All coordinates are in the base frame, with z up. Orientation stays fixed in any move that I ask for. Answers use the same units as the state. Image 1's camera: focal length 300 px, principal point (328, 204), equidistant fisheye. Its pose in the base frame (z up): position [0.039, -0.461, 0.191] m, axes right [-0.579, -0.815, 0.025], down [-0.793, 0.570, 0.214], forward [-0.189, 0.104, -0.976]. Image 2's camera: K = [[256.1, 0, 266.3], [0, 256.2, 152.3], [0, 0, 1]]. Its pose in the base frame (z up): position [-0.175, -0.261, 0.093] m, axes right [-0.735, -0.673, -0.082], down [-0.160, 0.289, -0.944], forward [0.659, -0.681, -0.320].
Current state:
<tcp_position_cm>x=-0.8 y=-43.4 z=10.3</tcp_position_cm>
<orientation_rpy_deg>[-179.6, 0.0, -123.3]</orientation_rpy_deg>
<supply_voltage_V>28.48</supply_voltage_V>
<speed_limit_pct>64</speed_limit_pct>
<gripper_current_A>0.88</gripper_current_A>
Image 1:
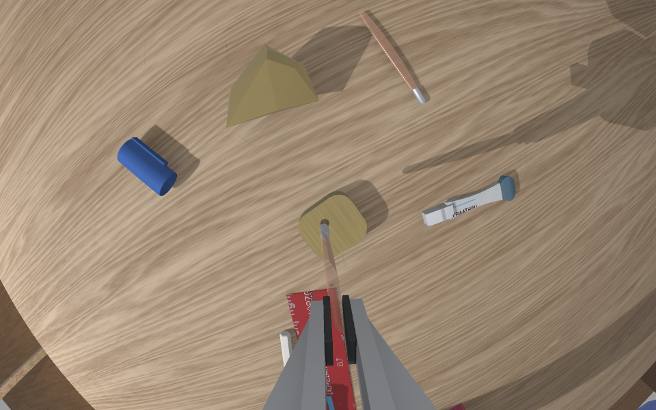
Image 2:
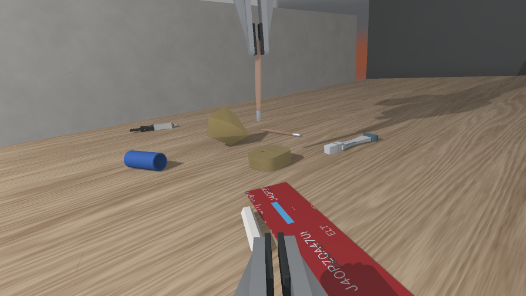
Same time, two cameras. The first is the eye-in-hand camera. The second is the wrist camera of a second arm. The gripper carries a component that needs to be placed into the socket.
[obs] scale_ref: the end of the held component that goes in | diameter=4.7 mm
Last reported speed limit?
64%
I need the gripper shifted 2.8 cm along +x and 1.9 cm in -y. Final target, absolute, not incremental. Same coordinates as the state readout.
x=2.0 y=-45.3 z=10.3
